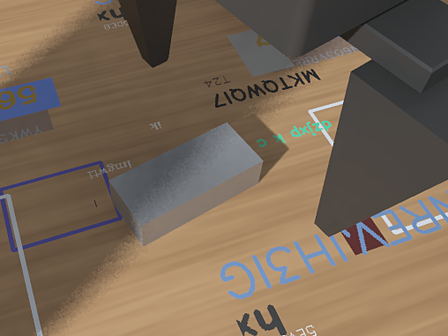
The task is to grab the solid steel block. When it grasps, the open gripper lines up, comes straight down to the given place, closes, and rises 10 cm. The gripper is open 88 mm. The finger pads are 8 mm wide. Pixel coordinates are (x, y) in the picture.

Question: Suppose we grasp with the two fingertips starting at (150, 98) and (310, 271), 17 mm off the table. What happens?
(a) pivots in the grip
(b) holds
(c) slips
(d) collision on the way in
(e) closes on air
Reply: e
